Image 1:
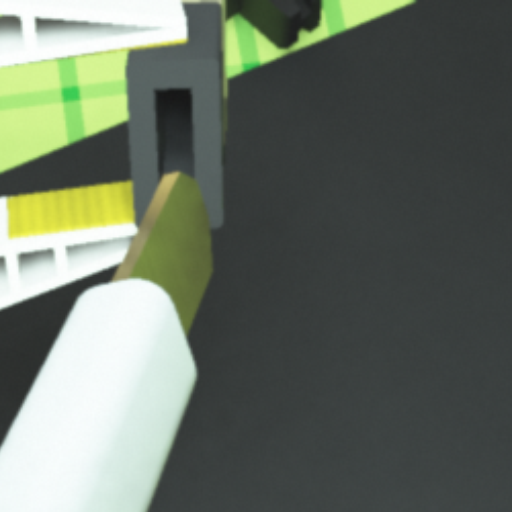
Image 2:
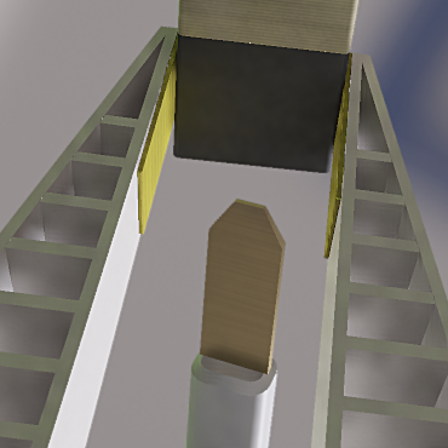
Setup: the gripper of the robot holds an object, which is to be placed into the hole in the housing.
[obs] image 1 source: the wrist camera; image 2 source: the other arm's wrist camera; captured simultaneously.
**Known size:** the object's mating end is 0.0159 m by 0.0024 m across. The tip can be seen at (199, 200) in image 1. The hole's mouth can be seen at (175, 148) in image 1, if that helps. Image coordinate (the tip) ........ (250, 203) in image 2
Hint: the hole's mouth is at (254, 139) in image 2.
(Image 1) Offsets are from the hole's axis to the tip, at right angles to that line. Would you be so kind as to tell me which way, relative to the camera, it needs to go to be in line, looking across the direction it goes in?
Away from the camera

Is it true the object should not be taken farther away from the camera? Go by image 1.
No

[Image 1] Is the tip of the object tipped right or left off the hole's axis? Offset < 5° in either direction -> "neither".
Right

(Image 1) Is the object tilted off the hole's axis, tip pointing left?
No

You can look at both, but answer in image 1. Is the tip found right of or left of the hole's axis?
Right

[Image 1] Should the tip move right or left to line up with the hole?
Left

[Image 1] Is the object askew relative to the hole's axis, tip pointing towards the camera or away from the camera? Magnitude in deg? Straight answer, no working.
Towards, 0.5°

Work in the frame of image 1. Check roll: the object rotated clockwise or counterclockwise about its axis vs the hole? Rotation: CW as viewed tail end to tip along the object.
Counterclockwise

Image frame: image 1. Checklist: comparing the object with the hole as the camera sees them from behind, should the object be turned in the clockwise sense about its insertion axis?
Yes

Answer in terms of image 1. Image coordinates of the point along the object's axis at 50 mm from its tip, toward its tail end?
(123, 371)

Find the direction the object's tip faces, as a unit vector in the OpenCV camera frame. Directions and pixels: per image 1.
[0.24, -0.63, 0.74]

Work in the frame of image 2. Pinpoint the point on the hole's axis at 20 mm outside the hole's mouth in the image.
(246, 218)

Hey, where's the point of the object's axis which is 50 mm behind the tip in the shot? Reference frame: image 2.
(232, 389)

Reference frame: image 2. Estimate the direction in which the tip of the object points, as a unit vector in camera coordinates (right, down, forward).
[0.11, -0.89, -0.44]

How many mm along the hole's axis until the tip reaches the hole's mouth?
20.1 mm

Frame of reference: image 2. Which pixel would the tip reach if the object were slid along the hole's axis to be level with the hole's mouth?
(258, 125)

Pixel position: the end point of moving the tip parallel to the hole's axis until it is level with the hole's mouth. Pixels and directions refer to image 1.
(202, 144)
